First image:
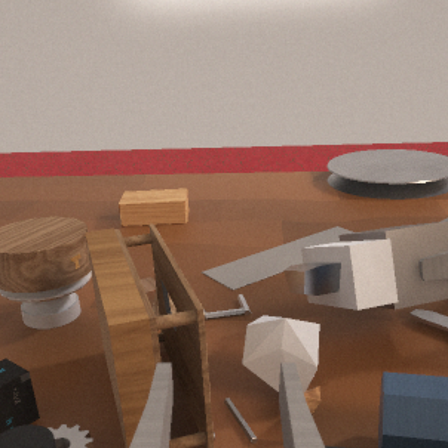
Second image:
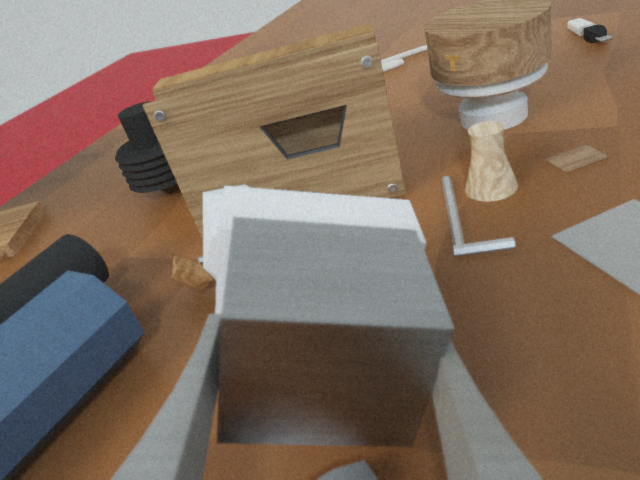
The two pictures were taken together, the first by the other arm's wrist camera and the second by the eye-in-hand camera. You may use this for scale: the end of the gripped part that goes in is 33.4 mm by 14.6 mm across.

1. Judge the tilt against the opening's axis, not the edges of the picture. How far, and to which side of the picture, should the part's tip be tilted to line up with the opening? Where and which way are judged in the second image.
3° to the right
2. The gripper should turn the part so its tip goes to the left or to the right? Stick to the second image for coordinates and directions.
So the tip goes to the right.
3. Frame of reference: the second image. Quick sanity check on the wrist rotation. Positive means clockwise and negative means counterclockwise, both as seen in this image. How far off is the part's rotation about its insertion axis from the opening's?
21°
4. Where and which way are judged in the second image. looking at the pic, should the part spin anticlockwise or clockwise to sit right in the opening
anticlockwise
